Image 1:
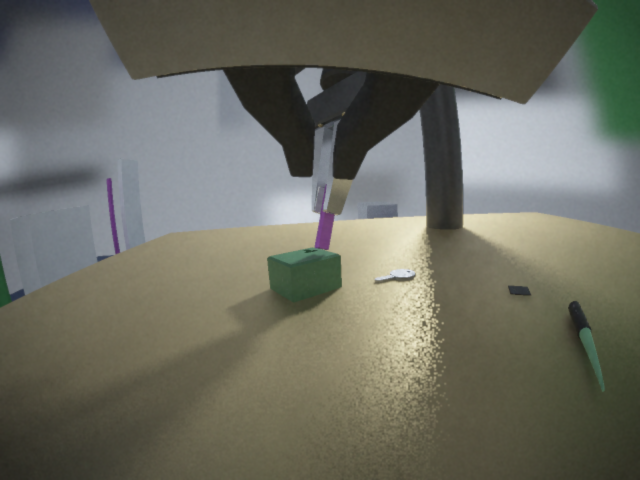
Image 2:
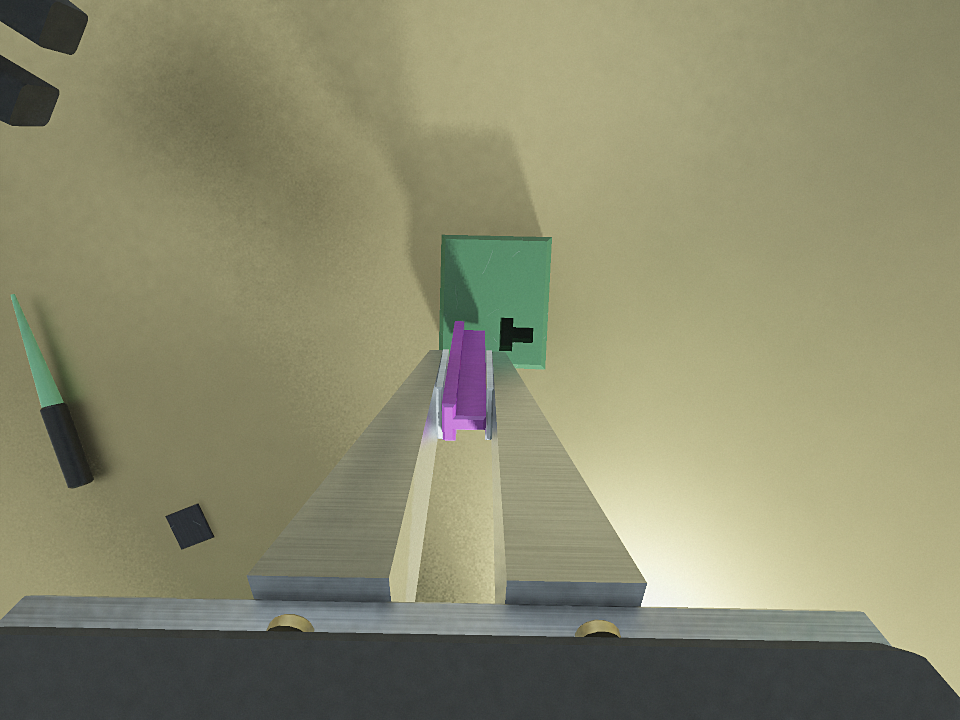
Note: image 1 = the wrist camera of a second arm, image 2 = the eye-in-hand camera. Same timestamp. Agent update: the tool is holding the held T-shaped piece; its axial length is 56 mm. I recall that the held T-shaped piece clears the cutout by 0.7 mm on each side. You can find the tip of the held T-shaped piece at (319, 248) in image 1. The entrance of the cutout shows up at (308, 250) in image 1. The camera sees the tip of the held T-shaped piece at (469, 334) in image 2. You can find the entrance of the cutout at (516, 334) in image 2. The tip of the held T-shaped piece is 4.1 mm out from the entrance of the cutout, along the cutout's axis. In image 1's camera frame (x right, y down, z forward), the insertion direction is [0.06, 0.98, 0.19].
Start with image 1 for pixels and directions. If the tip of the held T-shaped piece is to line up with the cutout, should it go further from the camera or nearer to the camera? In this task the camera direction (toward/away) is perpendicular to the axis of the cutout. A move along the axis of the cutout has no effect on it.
further

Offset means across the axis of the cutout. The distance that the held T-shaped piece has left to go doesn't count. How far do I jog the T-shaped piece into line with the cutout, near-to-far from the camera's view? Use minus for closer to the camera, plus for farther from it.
+13.4 mm

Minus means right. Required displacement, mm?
9.5 mm

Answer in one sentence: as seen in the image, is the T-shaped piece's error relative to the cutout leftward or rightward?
Its error is rightward.

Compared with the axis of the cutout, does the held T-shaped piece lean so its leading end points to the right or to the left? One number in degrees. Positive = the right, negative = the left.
-14

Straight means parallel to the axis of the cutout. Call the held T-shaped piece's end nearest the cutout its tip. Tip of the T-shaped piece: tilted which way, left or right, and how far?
14° to the left

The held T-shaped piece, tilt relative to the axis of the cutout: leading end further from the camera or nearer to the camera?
nearer

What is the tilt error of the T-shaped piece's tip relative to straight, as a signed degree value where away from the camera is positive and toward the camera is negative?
-15°
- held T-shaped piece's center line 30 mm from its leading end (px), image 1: (326, 213)
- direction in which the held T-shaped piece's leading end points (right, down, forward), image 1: [-0.17, 0.98, -0.08]
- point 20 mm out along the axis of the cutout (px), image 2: (516, 338)
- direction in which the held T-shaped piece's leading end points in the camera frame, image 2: [0.00, -0.44, 0.90]
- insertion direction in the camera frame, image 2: [0.07, -0.11, 0.99]
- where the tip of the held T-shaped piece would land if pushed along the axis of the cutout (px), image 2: (471, 334)
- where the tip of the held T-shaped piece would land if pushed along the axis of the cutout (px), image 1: (320, 253)
